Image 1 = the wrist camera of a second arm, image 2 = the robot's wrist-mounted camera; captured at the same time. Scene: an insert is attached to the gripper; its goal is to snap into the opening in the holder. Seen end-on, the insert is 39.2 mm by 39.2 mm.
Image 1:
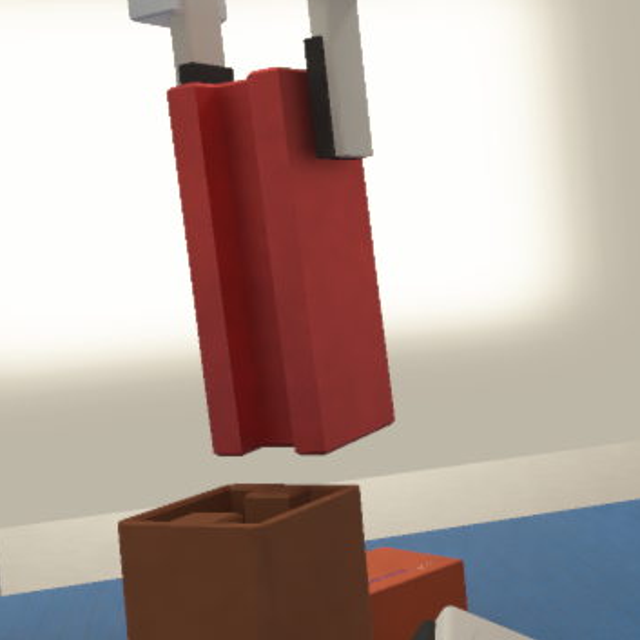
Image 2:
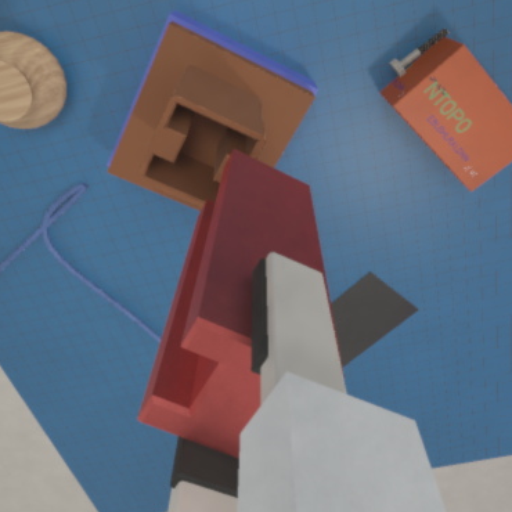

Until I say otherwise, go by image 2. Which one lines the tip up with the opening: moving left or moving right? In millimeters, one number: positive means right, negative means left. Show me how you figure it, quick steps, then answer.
Tip at (252, 199), opening at (199, 159)
Gap along the axis ≈ 12.0 mm
Pushed straight in, it lands at (252, 187)
Its miss has a component of 54.7 px right
Scale that way ≈ 2.03 px/mm
Offset = 54.7 / 2.03 = 26.9 mm
Final answer: -26.9
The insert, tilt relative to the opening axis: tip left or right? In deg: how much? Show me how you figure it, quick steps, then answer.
Tip at (252, 199)
50 mm back along its center line: (247, 262)
If it were straight, that would be at (255, 266)
The difference has a component of 7.9 px left
At about 2.67 px/mm, that's 7.9 / 2.67 = 3.0 mm
Its rear end leans asin(3.0 / 50) = 3° that way, so its tip points right
Final answer: right, 3°
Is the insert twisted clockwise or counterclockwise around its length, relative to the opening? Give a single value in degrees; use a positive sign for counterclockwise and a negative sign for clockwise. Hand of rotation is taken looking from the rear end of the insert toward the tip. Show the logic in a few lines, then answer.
Across its tip, its midline runs from (218, 183) to (286, 215)
Matched to the opening, that would run from (218, 183) to (286, 215)
So it's rolled about 0°
Final answer: 0
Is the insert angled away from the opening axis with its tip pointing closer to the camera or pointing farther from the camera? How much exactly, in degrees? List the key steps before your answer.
If it were straight, the insert would be seen about 30° from end-on
It's seen about 28° from end-on
Its rear end leans 30 - 28 = 2° closer to the camera, so its tip points farther from the camera
Final answer: farther, 2°
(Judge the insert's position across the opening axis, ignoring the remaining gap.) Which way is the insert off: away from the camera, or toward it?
away
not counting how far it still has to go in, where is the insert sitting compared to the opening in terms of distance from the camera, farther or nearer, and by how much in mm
farther, 13.2 mm
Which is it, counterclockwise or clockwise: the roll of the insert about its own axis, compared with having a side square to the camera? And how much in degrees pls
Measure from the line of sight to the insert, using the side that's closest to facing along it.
clockwise, 23°
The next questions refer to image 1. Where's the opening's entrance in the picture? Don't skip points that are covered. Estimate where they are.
(242, 502)
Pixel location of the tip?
(307, 440)
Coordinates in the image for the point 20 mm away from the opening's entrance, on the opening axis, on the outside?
(236, 430)
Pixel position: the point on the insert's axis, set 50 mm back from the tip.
(286, 275)
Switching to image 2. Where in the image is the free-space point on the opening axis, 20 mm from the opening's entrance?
(195, 178)
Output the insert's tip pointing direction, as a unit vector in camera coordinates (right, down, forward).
[0.03, -0.39, 0.92]
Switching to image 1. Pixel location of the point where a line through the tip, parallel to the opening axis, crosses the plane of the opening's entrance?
(310, 480)
